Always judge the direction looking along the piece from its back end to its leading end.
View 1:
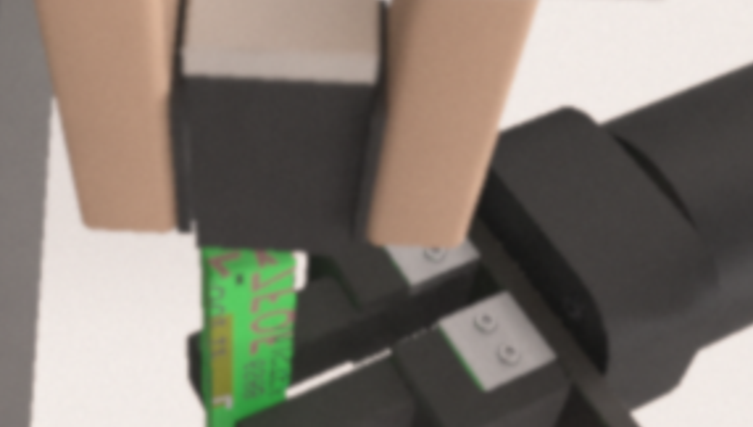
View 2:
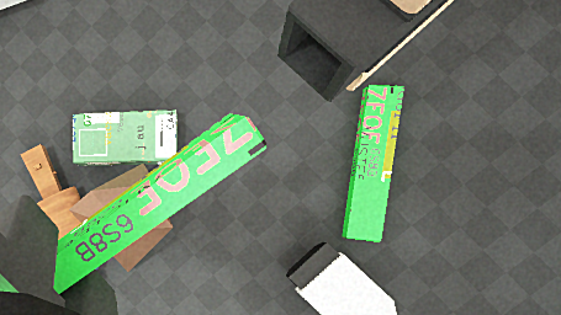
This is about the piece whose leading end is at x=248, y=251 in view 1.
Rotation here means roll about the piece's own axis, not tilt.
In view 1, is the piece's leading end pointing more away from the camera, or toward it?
Toward
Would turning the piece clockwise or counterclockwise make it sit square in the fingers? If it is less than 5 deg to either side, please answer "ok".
Clockwise
